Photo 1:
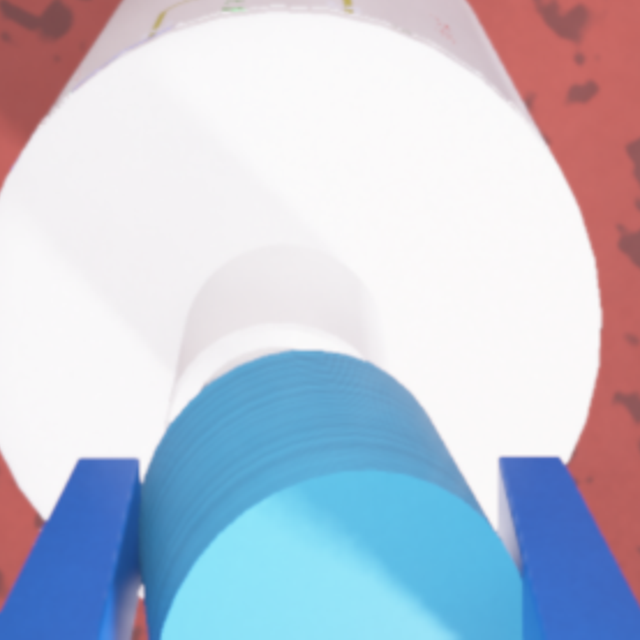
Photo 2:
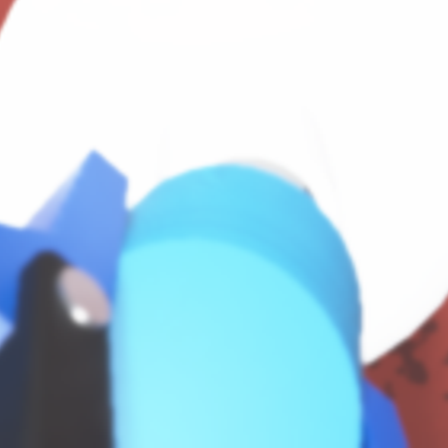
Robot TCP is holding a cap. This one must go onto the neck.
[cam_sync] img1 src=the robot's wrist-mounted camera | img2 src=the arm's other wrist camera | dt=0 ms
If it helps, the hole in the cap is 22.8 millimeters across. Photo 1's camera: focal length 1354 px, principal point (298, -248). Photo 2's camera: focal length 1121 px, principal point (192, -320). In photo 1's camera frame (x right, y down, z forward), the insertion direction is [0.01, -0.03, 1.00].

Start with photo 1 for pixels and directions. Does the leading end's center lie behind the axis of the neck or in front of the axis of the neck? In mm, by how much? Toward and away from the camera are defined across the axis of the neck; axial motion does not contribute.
In front, 1.4 mm
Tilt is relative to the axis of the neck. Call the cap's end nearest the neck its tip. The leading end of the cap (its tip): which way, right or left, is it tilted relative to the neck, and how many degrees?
Left, 11°
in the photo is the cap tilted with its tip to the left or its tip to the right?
left
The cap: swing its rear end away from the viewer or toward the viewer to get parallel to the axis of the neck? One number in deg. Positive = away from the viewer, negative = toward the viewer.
2
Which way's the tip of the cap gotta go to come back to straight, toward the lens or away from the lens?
Toward
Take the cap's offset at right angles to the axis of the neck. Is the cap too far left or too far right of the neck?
right
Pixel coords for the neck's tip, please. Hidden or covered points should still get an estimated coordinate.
(280, 441)
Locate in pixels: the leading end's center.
(295, 506)
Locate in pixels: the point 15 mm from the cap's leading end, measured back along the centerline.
(333, 621)
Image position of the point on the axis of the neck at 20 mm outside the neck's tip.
(274, 578)
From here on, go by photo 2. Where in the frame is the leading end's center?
(230, 298)
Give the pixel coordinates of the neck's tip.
(246, 233)
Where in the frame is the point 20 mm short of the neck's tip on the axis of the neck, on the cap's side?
(254, 343)
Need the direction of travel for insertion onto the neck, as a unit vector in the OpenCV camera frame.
[0.01, -0.03, 1.00]
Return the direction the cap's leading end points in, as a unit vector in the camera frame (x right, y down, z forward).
[0.17, 0.09, 0.98]
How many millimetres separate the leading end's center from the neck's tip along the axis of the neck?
12.7 mm
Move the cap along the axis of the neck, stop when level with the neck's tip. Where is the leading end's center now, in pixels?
(227, 233)
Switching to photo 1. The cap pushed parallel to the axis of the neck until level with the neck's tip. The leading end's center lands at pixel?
(297, 426)
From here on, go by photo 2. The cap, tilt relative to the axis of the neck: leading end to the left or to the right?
Right
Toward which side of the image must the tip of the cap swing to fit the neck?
Left
